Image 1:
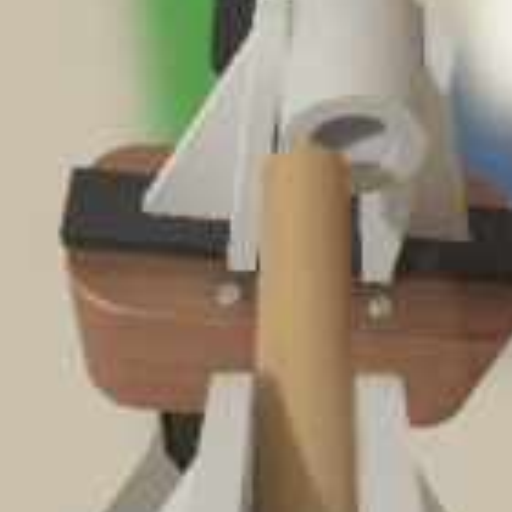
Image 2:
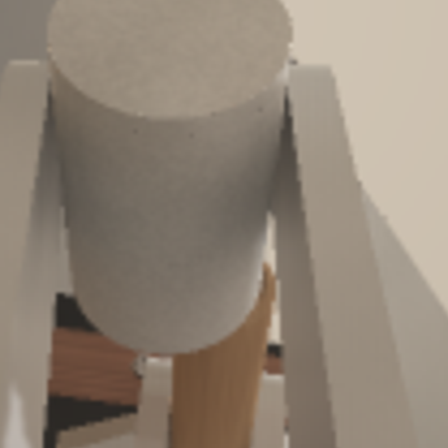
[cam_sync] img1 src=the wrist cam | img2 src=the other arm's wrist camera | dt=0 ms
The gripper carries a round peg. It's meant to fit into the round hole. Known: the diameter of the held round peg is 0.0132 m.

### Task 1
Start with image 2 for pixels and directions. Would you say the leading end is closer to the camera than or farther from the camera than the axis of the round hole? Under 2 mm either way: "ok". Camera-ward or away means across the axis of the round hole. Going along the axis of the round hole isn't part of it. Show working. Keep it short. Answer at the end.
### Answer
Image 2: leading end at [227, 277], round hole at [166, 265]
Image 1: leading end at [304, 165], round hole at [352, 149]
Let g be the gap along the axis, d the offset away from image 2's camera, and s the offset to the right in image 2
s ≈ 7.9 mm
In image 2 it looks 1.4 mm out along the axis: 0.55 g - 0.83 d + 0.05 s = 1.4
In image 1 it looks 2.2 mm out along the axis: 0.76 g - 0.65 d - 0.09 s = 2.2
Solving: g = 6.5 mm, d = 3.1 mm
Answer: farther

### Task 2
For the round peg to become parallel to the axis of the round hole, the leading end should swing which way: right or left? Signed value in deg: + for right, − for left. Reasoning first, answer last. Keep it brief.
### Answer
Leading end at [227, 277]
30 mm back along its center line: [215, 389]
If it were straight, that would be at [217, 389]
The difference has a component of 2.1 px left
At about 6.62 px/mm, that's 2.1 / 6.62 = 0.3 mm
Its tail end leans asin(0.3 / 30) = 1° that way, so its leading end points right
Answer: -1
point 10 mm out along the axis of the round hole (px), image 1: [353, 198]
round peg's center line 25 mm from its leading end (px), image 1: [304, 305]
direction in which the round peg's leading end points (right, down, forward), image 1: [0.01, -0.88, 0.48]
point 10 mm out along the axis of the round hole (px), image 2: [165, 309]
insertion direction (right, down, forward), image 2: [0.00, -0.76, -0.66]
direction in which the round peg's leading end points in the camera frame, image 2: [0.01, -0.75, -0.66]
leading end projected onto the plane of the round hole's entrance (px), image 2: [229, 248]
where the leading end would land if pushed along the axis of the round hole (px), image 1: [305, 133]
